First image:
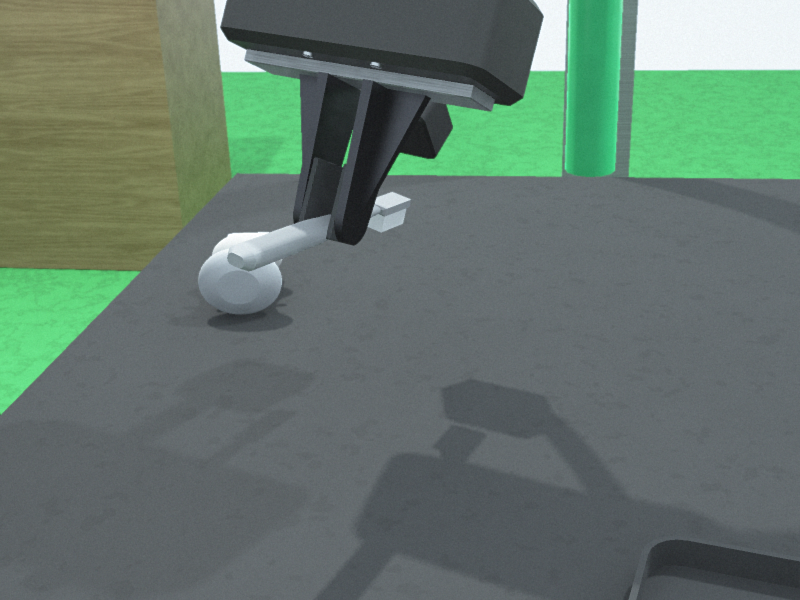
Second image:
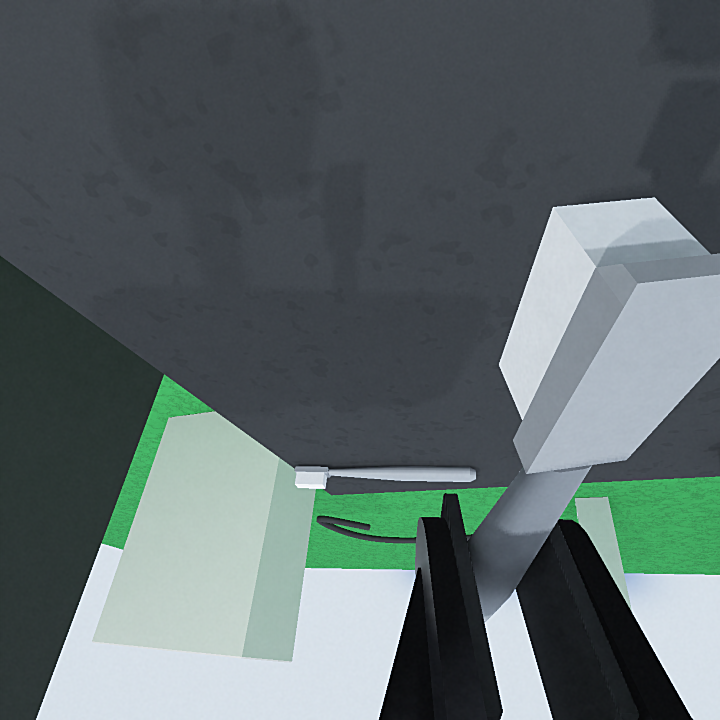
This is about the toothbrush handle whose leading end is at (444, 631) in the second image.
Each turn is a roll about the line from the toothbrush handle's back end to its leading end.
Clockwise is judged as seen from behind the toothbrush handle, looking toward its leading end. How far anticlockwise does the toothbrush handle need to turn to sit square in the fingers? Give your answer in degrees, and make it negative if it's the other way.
-9

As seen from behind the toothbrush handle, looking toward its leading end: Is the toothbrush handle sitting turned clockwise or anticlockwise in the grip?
anticlockwise

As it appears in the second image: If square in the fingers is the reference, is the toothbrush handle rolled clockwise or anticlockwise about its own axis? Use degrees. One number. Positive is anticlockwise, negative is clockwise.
9

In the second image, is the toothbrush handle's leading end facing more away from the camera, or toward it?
away

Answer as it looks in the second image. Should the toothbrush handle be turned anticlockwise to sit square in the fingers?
no
